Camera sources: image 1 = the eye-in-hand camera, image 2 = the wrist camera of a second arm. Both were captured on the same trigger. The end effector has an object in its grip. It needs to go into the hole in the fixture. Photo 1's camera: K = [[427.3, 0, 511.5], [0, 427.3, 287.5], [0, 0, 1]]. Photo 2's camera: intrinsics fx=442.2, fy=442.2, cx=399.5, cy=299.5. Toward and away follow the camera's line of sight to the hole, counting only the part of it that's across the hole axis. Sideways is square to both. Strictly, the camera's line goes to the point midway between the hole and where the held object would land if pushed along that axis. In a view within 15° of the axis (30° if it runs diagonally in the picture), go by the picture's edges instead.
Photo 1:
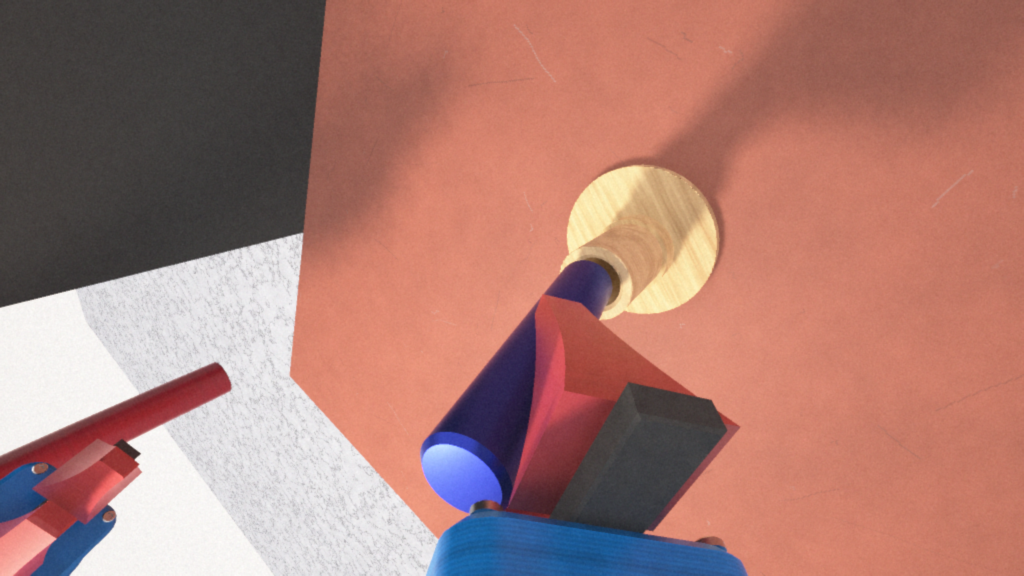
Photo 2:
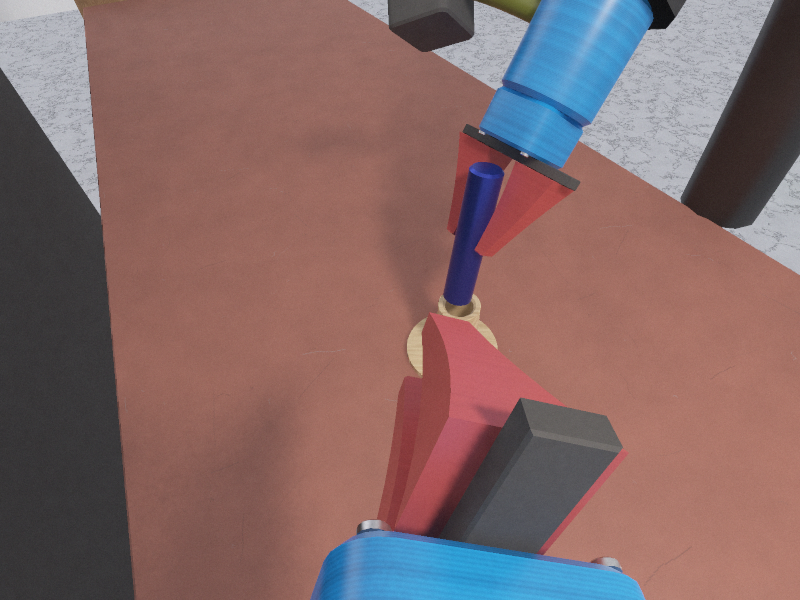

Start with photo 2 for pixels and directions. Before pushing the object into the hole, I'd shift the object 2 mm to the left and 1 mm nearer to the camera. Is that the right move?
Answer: Not yet. That move goes the wrong way. Tilt the object's back end 7 deg to the left and 9 deg nearer to the camera, pivoting on its tip. Move the object 2 mm to the right and 1 mm nearer to the camera. Then guide it straight in.
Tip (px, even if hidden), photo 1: (586, 283)
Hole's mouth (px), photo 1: (593, 283)
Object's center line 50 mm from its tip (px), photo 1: (544, 349)
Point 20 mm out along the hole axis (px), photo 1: (571, 301)
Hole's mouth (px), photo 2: (459, 304)
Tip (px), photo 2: (456, 297)
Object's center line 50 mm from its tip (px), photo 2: (470, 240)
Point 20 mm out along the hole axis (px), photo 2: (460, 285)
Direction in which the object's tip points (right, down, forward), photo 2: [-0.10, 0.76, 0.65]
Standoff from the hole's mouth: 6 mm
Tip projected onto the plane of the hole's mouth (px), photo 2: (456, 303)
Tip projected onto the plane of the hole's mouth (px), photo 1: (592, 278)

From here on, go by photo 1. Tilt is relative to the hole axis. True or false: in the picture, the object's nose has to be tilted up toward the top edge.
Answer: False

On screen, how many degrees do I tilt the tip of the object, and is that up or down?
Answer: 9°, down

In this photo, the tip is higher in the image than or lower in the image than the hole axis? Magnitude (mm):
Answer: Higher, 2 mm

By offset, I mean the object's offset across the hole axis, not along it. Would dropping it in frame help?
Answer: Yes
